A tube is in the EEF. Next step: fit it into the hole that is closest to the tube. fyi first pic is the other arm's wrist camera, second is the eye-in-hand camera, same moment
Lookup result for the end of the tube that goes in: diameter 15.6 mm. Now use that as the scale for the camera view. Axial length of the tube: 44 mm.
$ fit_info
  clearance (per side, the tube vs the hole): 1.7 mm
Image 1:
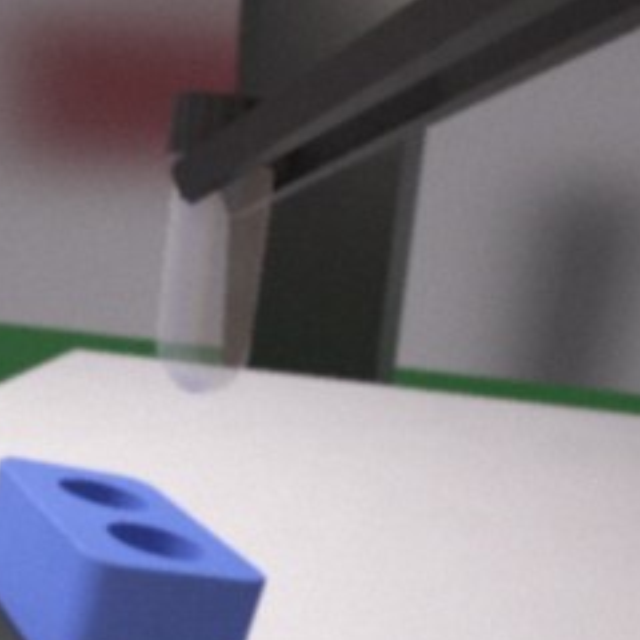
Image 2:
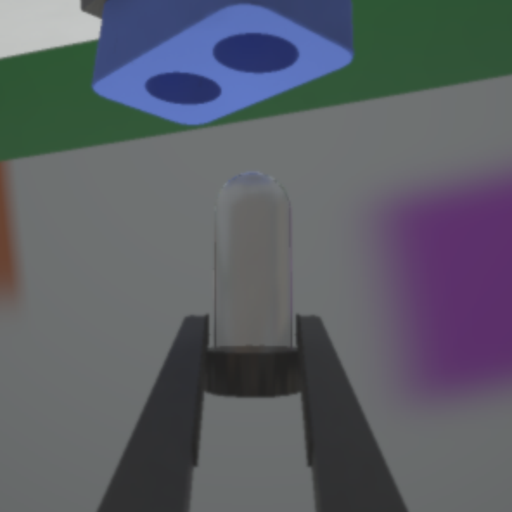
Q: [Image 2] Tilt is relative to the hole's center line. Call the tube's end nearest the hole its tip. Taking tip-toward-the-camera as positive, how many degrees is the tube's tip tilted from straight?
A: 8.2 degrees
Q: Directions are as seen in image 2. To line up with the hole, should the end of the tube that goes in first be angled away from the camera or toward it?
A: away
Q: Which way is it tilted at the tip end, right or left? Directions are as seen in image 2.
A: left
